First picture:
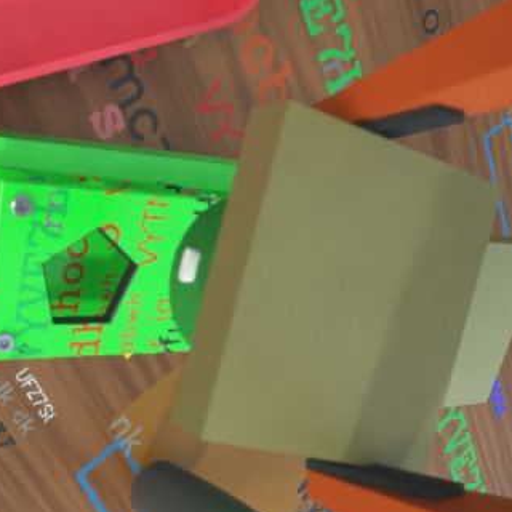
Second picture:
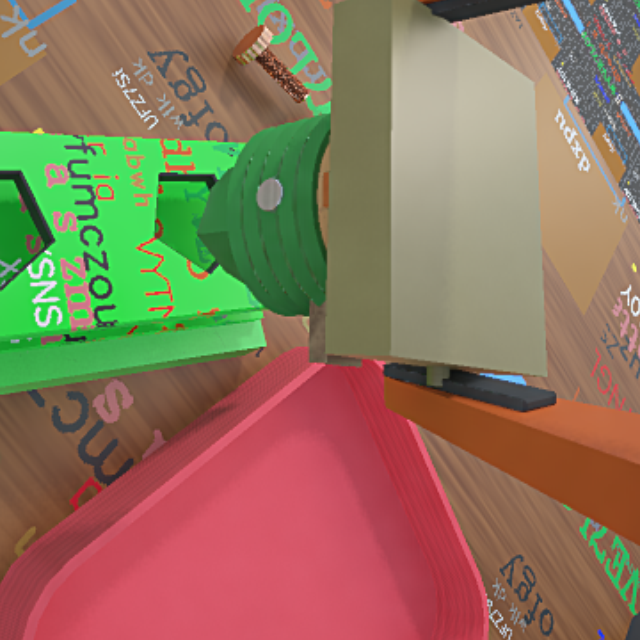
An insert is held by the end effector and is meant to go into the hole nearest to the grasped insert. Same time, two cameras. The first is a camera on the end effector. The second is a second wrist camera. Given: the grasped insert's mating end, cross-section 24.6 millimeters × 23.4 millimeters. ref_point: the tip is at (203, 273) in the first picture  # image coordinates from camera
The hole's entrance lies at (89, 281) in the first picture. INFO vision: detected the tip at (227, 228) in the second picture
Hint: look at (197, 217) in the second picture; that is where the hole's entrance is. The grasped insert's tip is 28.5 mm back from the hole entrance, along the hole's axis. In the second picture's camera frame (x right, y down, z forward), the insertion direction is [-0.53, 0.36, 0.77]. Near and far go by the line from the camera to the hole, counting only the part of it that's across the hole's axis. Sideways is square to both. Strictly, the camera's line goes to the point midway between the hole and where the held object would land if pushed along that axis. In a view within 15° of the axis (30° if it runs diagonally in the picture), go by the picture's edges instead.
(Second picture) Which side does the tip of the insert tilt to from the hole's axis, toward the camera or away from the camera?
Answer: Toward
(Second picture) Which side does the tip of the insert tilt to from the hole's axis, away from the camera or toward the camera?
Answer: Toward
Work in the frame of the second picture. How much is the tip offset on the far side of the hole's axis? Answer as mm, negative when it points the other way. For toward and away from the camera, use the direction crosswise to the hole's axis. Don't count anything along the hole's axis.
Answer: -18
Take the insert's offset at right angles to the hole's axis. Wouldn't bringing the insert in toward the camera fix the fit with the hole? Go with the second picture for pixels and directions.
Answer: No
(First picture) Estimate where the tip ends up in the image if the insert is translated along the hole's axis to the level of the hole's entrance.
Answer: (145, 240)
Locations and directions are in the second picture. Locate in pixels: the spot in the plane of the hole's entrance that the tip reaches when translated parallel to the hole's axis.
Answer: (159, 266)
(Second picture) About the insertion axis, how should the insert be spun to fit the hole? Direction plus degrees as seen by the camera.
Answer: CCW 10.6°
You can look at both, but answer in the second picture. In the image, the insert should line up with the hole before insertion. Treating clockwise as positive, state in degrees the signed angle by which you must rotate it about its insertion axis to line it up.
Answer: -10.6°
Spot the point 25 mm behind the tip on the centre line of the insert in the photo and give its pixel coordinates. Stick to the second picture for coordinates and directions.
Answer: (321, 215)
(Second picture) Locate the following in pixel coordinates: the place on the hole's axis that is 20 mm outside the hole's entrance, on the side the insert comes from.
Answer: (243, 189)
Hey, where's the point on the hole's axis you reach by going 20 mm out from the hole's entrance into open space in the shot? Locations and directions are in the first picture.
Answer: (124, 309)
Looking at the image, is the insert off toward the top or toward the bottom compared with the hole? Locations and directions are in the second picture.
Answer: It's off toward the bottom of the image.
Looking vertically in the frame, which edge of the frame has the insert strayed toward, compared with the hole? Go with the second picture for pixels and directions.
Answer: The bottom edge
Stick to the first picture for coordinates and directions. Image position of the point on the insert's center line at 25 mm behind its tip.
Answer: (261, 284)
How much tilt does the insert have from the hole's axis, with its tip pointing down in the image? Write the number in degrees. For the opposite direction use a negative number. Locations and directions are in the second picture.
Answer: -15.4
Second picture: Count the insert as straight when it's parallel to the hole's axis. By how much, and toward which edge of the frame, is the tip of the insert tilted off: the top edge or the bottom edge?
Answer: 15.4° toward the top edge
